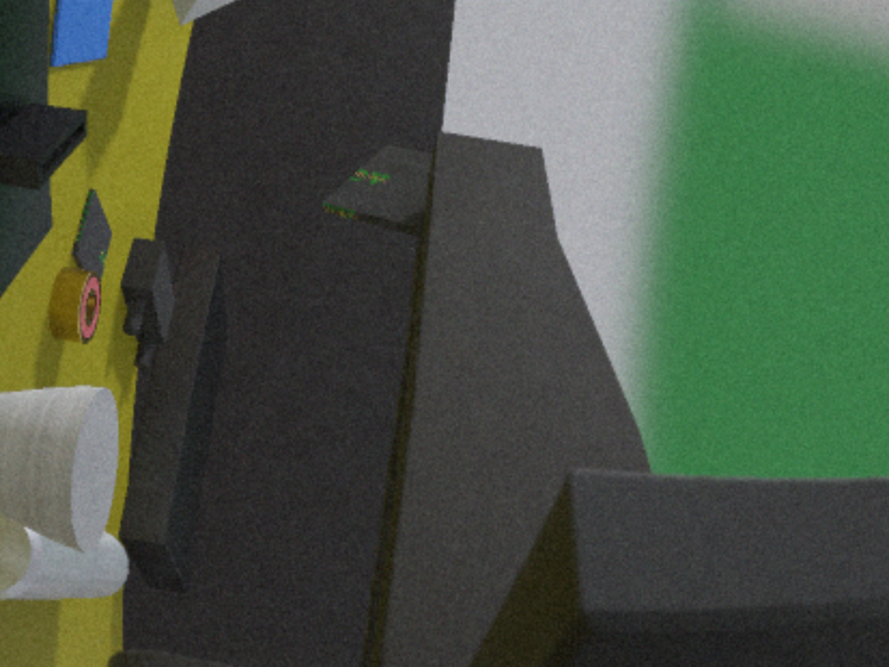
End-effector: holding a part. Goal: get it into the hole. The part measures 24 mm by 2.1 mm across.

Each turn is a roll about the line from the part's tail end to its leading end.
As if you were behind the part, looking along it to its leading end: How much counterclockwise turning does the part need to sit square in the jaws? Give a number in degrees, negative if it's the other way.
-3
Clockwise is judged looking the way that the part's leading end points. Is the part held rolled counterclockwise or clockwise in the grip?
Counterclockwise
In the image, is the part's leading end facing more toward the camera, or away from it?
Away
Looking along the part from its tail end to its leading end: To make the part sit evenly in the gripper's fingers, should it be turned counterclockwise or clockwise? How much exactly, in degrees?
3° clockwise
